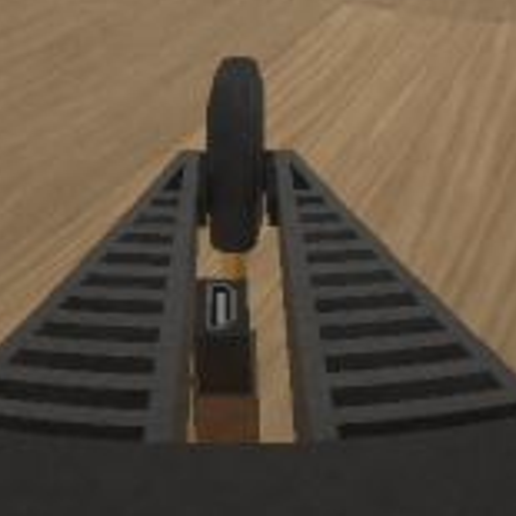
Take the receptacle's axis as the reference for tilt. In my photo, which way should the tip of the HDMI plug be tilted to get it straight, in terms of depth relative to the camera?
Away from the camera
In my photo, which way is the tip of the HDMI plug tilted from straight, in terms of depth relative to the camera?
Toward the camera
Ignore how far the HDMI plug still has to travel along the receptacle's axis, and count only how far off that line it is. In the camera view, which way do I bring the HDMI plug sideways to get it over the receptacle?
To the left
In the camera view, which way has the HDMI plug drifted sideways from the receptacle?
To the right
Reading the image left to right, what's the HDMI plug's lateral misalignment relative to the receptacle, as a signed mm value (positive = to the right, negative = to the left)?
+4.2 mm
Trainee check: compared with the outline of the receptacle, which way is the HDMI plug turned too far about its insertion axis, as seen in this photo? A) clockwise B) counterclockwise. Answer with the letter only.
A
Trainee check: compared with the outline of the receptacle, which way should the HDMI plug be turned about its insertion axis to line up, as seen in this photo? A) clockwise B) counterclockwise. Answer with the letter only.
B
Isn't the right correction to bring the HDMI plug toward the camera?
No
